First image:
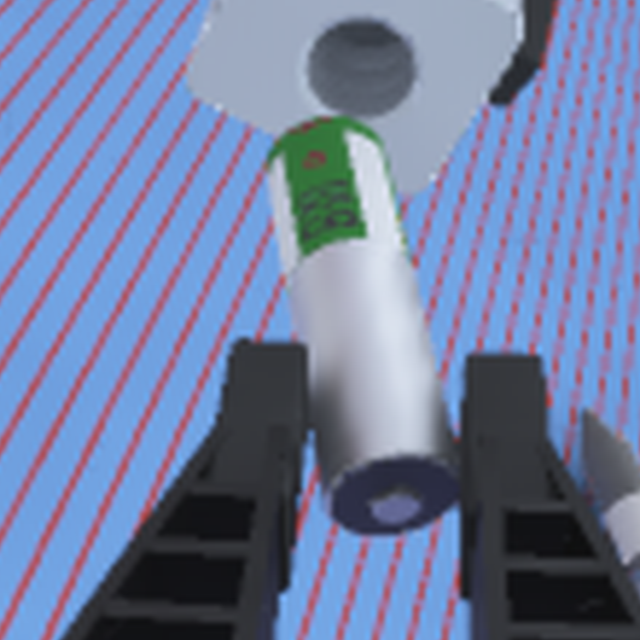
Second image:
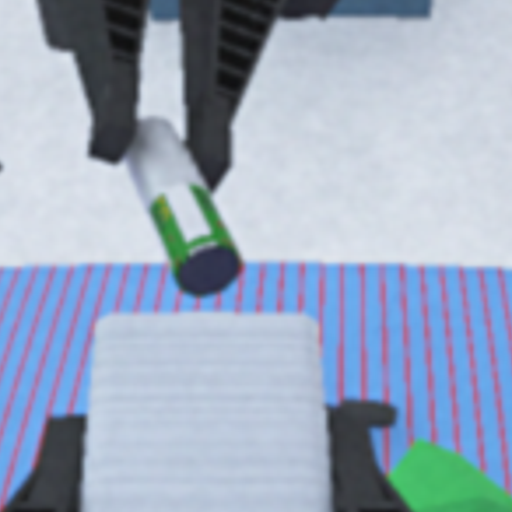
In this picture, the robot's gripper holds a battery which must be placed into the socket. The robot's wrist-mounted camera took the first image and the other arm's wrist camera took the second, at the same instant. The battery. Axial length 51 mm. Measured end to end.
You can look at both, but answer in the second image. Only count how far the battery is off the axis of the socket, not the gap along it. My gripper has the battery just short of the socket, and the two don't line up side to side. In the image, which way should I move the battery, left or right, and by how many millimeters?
Left, 2.8 mm
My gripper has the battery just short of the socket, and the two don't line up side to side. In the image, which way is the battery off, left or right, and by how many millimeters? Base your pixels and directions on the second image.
Right, 2.8 mm
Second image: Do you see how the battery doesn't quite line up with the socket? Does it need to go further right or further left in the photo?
It needs to go further left.
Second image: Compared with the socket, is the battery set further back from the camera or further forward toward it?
Further back
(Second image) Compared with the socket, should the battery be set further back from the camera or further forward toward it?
Further forward
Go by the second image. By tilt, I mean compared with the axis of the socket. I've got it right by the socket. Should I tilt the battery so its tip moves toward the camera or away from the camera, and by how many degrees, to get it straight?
Tip away from the camera, 8.1°
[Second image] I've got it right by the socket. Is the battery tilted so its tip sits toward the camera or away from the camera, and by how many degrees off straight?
Tip toward the camera, 8.1°
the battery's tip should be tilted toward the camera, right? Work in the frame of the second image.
no
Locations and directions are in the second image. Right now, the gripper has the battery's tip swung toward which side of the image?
Right
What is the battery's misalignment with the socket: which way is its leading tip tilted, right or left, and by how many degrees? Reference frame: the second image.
Right, 16.7 degrees
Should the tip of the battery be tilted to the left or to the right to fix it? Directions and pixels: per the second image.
The tip should be tilted to the left.
